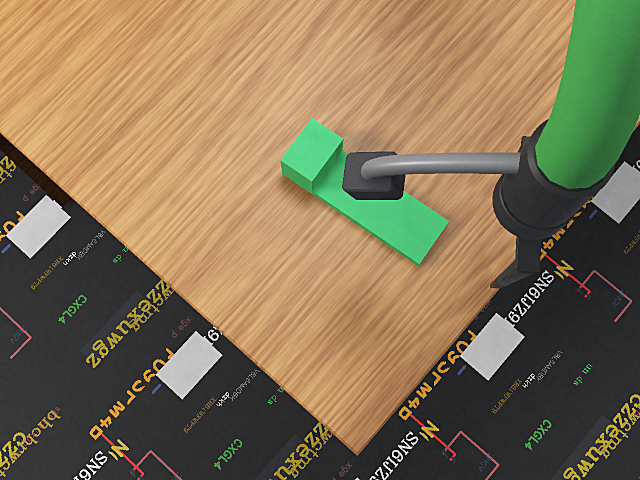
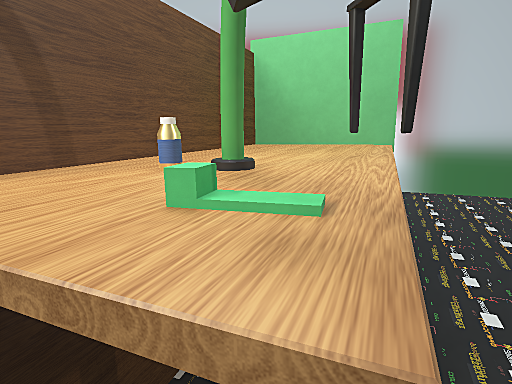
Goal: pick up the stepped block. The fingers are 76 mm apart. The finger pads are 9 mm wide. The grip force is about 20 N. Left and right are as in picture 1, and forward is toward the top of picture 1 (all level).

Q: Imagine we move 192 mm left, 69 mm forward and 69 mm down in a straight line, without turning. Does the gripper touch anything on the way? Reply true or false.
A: true
